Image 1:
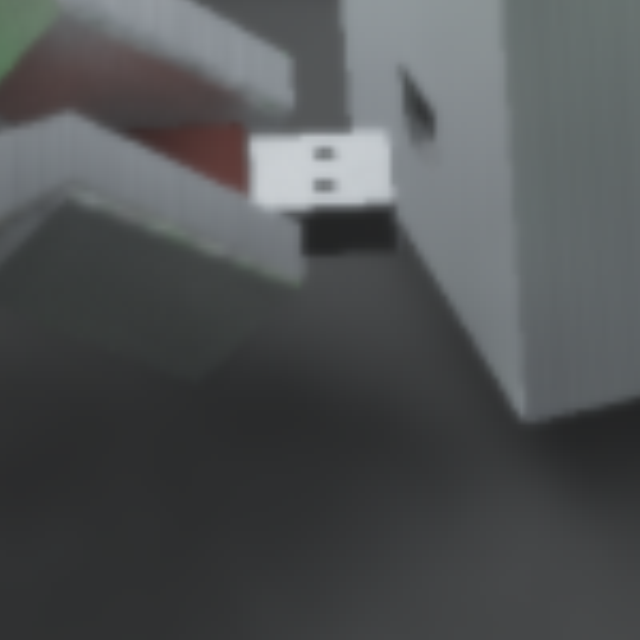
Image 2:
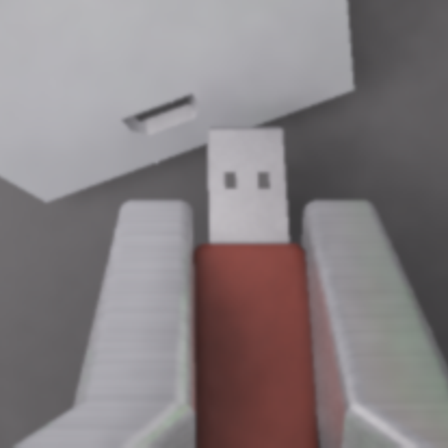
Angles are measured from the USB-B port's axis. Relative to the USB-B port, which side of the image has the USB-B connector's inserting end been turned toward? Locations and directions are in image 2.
Right
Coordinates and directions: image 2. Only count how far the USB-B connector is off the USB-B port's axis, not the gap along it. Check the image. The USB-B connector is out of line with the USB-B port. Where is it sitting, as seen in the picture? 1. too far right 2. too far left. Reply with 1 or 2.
1
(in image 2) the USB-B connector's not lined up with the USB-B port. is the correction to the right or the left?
to the left
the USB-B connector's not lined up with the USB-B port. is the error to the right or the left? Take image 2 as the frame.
to the right
